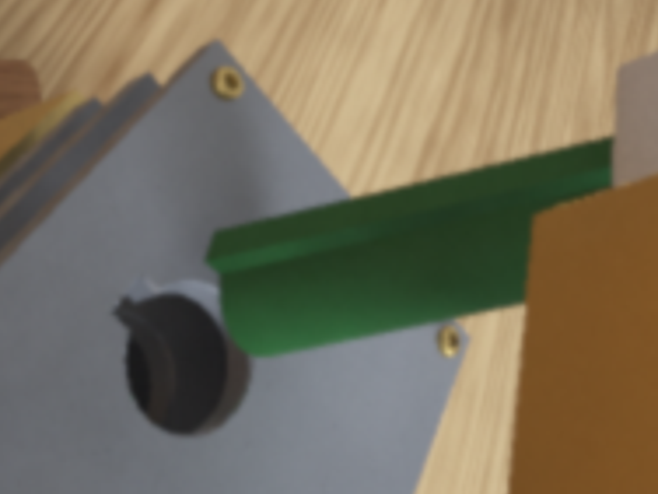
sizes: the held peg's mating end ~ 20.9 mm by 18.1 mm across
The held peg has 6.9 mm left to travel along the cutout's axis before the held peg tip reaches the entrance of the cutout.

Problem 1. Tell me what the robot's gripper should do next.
Swing the held peg's rear end 6° up in the image and 8° toward the camera, pivoting on its leading end. Twist it 16° clockwise, as seen from its rear end. Shift the held peg 5.4 mm down in the image and 7.4 mm toward the camera. Then push it straight in.

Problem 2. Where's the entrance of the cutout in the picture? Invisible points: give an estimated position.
[193, 356]

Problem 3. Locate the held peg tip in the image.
[263, 290]

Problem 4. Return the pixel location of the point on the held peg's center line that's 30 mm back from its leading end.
[459, 246]

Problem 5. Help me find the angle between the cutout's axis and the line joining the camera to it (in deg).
41°

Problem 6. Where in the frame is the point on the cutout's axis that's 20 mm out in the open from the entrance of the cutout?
[307, 319]

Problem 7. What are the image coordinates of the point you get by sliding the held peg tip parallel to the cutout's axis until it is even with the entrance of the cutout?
[227, 302]

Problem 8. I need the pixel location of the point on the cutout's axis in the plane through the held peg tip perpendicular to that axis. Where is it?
[231, 344]
